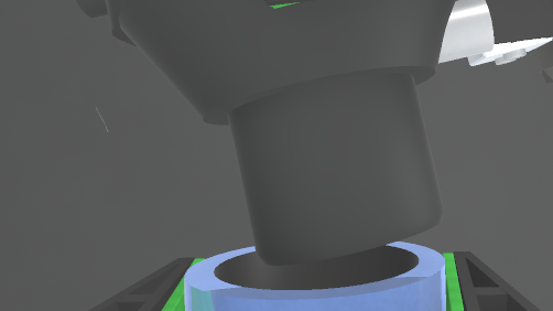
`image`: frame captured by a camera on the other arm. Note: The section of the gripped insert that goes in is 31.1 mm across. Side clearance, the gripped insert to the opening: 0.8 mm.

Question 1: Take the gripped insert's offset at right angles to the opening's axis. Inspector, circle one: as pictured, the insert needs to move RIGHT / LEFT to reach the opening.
Left

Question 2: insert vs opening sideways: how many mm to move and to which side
6 mm, left

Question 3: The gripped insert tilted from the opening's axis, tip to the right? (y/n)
Yes

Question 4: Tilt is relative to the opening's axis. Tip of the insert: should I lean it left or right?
Left.

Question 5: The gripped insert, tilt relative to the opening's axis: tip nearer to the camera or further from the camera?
Nearer

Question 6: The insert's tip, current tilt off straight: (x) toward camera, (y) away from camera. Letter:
x

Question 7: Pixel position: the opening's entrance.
(319, 261)

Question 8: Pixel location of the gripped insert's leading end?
(353, 238)

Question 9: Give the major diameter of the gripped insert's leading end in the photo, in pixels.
182 px

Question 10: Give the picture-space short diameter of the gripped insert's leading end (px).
24 px

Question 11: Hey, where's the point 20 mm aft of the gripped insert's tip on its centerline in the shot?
(327, 120)

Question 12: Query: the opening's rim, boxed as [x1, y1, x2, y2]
[213, 242, 418, 290]

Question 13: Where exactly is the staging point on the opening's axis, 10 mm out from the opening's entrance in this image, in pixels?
(317, 200)

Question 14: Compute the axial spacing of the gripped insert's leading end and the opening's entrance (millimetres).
4 mm

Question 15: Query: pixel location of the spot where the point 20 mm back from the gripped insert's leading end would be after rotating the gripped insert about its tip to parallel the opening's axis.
(351, 116)

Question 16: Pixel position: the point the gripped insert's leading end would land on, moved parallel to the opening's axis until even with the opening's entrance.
(354, 260)
